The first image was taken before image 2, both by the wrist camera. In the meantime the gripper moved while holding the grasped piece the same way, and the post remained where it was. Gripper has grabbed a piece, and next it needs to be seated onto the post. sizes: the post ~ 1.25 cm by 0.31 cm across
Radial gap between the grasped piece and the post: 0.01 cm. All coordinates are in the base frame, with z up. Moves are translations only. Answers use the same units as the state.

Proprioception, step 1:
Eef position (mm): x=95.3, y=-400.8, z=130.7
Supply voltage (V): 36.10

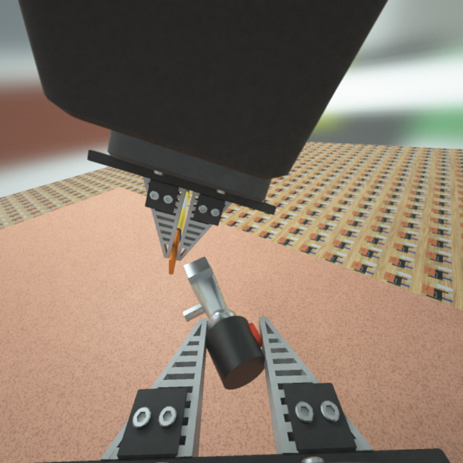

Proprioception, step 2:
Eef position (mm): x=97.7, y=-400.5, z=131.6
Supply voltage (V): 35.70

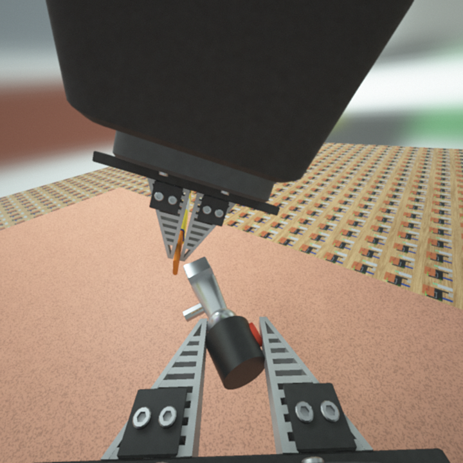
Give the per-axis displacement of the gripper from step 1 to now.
x=2.4, y=0.3, z=0.9
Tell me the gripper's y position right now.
-400.5
